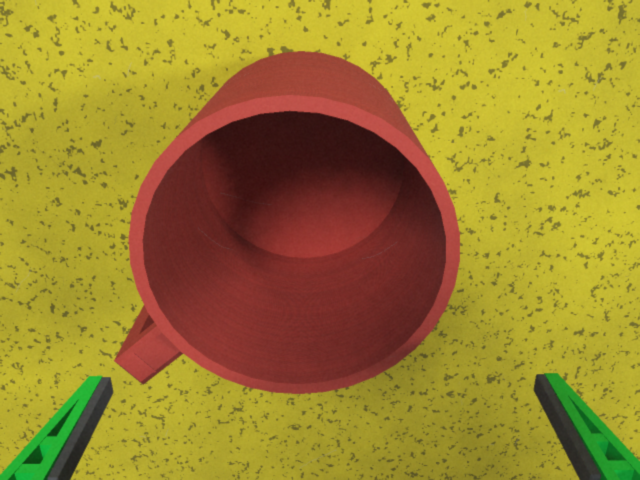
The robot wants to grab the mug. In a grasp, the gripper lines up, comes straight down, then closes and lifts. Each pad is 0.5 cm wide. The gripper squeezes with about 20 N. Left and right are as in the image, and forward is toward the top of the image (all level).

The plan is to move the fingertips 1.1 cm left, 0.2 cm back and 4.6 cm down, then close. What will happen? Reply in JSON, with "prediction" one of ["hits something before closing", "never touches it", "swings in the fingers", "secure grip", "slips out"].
{"prediction": "secure grip"}
